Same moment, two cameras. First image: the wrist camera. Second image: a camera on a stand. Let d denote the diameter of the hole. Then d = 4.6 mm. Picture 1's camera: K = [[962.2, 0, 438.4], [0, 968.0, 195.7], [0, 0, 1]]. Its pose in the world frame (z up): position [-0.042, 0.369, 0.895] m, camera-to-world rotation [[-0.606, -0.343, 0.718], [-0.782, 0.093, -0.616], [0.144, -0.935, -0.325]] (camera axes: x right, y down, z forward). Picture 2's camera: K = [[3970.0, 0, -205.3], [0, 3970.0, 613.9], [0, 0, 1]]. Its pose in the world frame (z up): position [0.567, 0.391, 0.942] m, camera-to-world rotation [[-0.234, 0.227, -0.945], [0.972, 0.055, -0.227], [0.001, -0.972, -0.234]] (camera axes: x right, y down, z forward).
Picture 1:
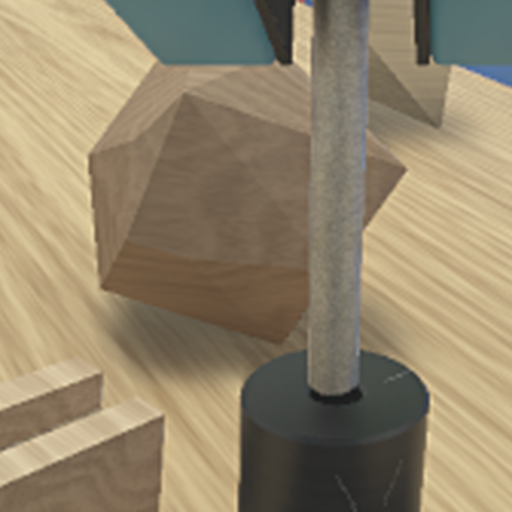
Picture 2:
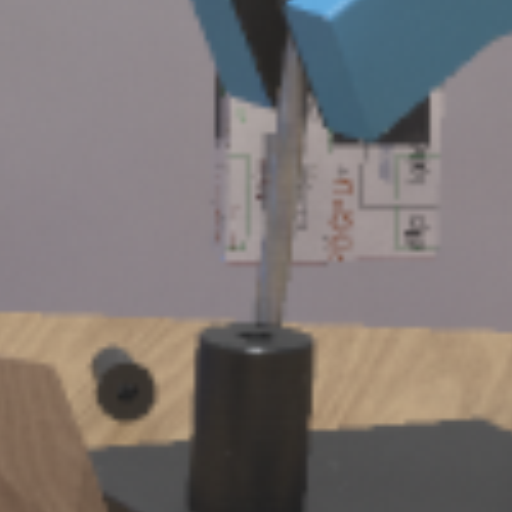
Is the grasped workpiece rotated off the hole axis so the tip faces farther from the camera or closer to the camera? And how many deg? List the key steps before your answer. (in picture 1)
If it were straight, the grasped workpiece would be seen about 61° from end-on
It's seen about 57° from end-on
Its rear end leans 61 - 57 = 4° closer to the camera, so its tip points farther from the camera
Answer: farther, 4°
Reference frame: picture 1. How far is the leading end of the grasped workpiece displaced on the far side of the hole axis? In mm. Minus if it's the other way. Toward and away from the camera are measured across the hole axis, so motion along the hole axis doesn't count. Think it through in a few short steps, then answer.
Picture 1: tip at (332, 386), hole at (336, 389)
Picture 2: tip at (266, 325), hole at (256, 336)
Let g be the gap along the axis, d the offset away from picture 1's camera, and s the offset to the right in picture 1
s ≈ -0.3 mm
In picture 1 it looks 0.2 mm out along the axis: 0.87 g + 0.49 d = 0.2
In picture 2 it looks 1.5 mm out along the axis: 0.97 g - 0.17 d + 0.14 s = 1.5
Solving: g = 1.3 mm, d = -1.8 mm
Answer: -1.8
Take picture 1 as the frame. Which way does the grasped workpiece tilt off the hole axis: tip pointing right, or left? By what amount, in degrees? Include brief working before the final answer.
Tip at (332, 386)
30 mm back along its center line: (340, 38)
If it were straight, that would be at (349, 34)
The difference has a component of 8.7 px left
At about 13.37 px/mm, that's 8.7 / 13.37 = 0.7 mm
Its rear end leans asin(0.7 / 30) = 1° that way, so its tip points right
Answer: right, 1°
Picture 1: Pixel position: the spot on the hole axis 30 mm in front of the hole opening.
(352, 47)
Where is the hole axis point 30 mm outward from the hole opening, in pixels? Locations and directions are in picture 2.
(269, 123)
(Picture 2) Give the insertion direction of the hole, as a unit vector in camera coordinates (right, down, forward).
[-0.03, 0.95, 0.30]
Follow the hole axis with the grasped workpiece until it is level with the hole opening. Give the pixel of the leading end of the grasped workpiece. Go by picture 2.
(266, 334)
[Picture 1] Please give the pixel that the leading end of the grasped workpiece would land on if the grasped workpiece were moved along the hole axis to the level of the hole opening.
(332, 399)
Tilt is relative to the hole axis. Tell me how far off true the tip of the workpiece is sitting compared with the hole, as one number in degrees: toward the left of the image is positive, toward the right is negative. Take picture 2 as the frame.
3°
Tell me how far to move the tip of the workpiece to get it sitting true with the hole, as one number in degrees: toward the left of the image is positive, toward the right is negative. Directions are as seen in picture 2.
-3°
